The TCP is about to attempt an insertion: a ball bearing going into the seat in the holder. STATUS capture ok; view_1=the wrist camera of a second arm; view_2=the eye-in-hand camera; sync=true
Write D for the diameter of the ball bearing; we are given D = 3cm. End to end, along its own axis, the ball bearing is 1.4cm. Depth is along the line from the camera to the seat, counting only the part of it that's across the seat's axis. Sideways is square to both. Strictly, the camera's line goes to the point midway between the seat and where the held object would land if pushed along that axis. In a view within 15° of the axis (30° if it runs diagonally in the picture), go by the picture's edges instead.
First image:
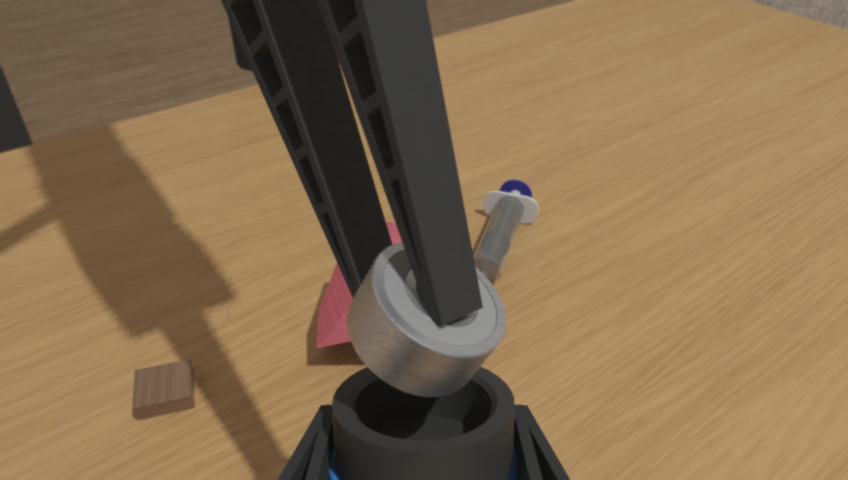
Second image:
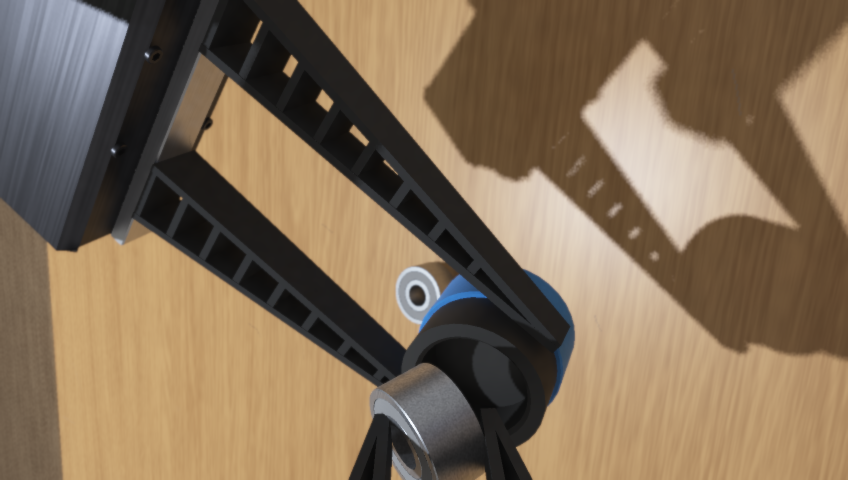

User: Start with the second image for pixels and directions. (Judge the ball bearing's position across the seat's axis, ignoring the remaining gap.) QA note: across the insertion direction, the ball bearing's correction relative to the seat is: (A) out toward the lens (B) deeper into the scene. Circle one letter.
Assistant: B
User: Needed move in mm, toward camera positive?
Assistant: -2.4 mm
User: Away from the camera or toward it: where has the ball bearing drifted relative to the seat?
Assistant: Toward it
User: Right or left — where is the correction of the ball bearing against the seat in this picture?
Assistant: Right
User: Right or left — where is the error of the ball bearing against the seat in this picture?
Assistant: Left
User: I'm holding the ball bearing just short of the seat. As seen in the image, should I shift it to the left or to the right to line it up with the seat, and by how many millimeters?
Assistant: To the right, 1.2 mm
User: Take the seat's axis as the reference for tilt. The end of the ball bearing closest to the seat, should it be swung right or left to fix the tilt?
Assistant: It should be swung left.
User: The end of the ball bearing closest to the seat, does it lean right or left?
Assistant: It leans right.
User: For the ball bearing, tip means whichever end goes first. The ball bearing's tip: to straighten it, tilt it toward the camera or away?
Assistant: Away, by 22.0°.
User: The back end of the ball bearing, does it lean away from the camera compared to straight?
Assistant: Yes
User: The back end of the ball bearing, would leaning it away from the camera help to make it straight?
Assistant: No
